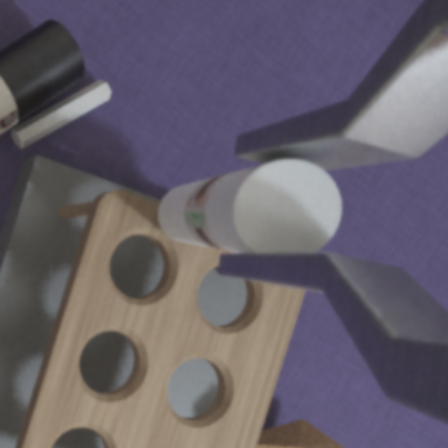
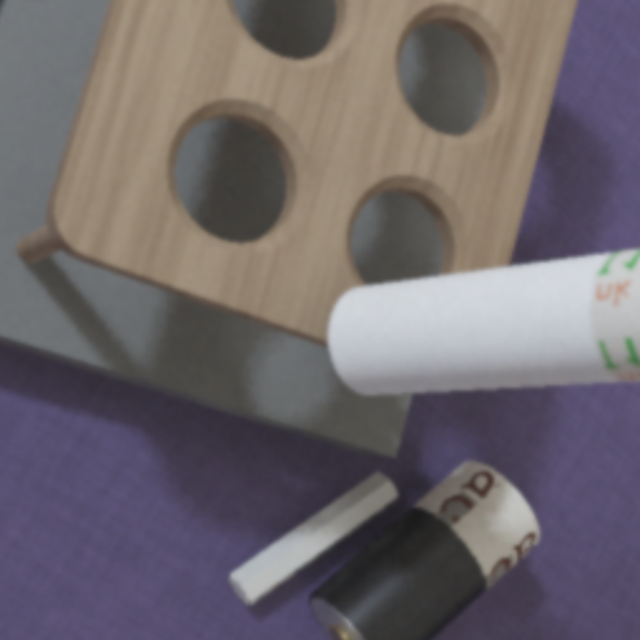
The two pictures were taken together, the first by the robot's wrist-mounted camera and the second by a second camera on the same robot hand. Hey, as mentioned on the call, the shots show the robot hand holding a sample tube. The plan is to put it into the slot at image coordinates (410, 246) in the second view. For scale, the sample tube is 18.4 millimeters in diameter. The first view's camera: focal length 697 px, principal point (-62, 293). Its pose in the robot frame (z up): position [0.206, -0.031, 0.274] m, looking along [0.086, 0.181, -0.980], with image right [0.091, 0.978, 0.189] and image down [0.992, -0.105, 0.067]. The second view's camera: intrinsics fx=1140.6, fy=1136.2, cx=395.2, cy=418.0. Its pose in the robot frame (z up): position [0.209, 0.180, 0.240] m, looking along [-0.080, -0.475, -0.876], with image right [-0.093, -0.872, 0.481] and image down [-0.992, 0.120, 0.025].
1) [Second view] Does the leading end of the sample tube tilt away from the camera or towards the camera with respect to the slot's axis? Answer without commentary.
towards
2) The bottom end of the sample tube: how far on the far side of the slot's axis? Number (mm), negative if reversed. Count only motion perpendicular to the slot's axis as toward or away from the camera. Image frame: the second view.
-15.0
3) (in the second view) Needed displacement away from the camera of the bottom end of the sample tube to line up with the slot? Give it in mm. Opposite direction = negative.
15.0
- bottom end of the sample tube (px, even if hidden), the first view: (186, 213)
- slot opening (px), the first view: (142, 266)
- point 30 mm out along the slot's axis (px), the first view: (192, 269)
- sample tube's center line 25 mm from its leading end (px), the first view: (202, 213)
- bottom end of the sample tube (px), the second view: (362, 341)
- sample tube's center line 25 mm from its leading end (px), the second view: (480, 330)
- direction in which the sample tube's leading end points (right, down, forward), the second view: [-0.76, 0.03, 0.65]
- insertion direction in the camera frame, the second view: [-0.48, -0.03, 0.88]
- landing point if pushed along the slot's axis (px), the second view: (349, 342)
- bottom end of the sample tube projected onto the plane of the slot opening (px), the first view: (178, 214)
